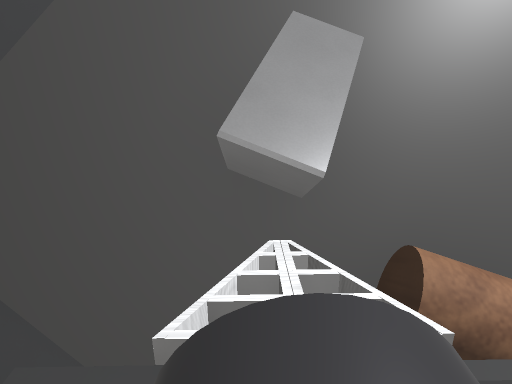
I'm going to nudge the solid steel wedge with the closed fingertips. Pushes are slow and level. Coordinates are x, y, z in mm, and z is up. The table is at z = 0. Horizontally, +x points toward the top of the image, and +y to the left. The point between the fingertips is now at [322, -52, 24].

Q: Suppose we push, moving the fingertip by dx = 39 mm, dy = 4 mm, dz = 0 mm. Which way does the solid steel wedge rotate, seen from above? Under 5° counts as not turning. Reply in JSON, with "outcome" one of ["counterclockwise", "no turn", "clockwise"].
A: {"outcome": "clockwise"}

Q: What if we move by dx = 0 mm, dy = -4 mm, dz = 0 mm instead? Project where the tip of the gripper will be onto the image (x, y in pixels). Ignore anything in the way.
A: [291, 246]

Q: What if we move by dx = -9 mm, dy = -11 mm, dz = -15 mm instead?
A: [305, 267]

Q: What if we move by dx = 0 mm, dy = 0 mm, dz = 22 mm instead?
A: [285, 246]

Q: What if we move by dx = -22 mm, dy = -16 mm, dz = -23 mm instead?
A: [314, 297]
